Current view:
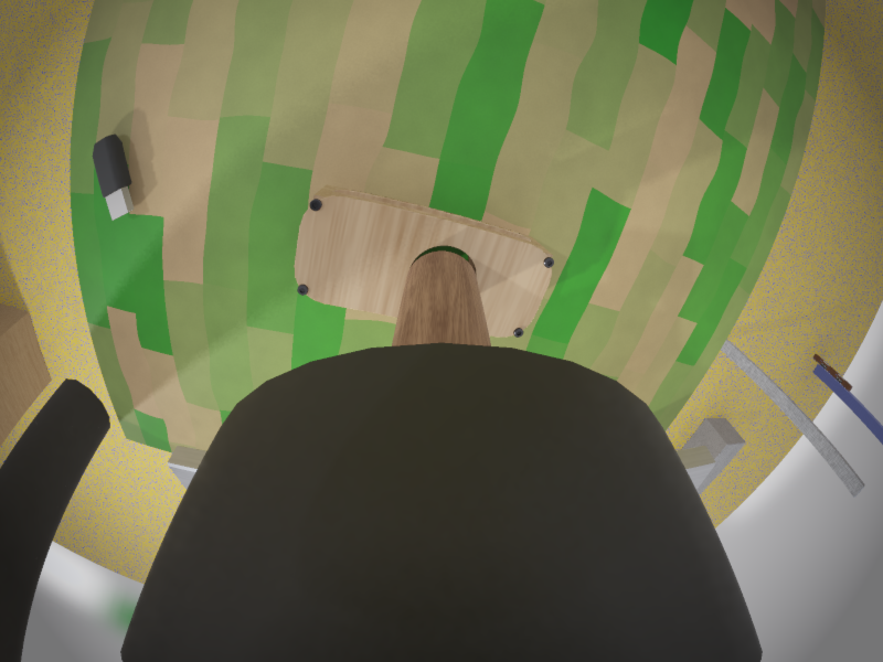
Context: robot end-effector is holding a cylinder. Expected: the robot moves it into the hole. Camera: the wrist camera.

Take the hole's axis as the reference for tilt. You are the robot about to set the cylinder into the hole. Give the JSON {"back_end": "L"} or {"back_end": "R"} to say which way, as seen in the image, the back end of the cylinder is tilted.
{"back_end": "L"}
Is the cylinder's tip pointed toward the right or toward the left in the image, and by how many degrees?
Toward the right, 7°
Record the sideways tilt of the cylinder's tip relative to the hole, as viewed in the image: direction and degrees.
Right, 7°
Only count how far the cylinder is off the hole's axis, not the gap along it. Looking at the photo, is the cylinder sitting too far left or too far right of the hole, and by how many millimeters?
Too far left, 1.3 mm
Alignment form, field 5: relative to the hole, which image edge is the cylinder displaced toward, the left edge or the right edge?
Left edge
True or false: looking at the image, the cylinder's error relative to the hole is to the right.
False
